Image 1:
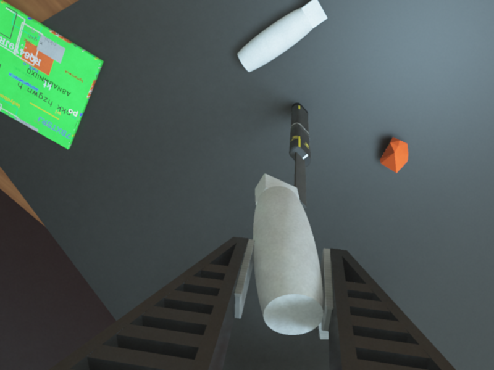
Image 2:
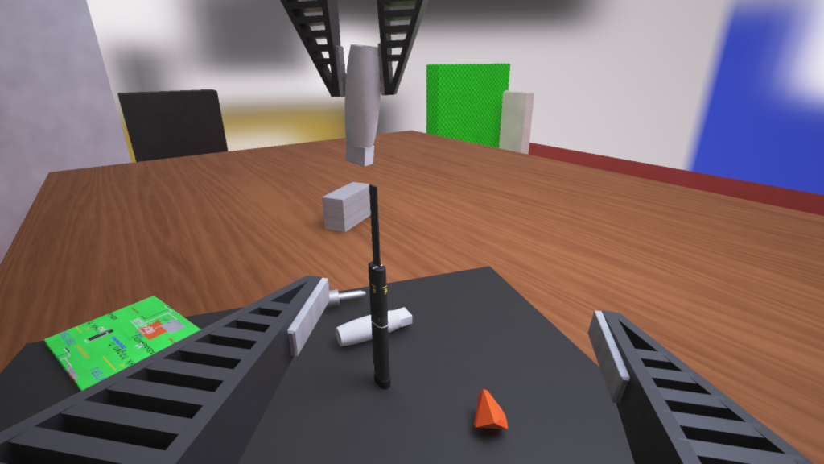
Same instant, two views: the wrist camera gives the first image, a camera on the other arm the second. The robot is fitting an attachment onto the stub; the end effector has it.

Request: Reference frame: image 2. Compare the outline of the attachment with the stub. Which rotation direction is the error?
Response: Counterclockwise

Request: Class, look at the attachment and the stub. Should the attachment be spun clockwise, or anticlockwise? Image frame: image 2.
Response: clockwise

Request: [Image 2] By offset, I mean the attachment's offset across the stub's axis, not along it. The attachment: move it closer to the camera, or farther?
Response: Closer

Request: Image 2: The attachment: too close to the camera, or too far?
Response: Too far

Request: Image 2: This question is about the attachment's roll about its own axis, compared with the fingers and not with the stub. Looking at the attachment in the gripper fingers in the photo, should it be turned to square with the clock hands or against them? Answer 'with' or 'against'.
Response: against

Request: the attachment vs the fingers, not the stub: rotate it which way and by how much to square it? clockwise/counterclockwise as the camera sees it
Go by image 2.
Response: counterclockwise, 26°

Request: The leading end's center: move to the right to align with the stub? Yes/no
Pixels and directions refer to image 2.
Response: Yes

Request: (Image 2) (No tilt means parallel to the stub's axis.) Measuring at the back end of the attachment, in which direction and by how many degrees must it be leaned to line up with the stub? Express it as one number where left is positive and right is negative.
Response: +6°

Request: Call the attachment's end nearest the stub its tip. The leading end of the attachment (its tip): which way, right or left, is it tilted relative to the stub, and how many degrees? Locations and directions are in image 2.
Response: Left, 6°

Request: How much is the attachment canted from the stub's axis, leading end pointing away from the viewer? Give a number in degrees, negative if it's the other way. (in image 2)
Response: 5

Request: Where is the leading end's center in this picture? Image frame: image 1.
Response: [275, 188]

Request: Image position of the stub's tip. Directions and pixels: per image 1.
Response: [300, 202]

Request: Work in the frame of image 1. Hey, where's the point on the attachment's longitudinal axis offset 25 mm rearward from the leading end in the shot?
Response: [281, 227]

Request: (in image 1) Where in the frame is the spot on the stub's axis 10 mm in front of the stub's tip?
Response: [300, 214]

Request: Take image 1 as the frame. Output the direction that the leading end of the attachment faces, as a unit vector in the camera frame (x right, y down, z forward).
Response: [-0.01, -0.50, 0.86]

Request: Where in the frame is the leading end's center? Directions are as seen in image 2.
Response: [359, 162]

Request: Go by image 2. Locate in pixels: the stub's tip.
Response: [373, 185]

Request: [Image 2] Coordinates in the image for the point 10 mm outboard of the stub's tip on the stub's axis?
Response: [372, 168]

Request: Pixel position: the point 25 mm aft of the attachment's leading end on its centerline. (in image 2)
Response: [361, 118]

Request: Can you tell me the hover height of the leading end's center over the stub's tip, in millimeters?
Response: 11 mm

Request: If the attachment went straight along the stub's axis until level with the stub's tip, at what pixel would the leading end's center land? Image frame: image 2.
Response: [360, 179]

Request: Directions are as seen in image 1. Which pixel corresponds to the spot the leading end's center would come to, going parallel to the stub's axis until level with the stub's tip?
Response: [277, 177]
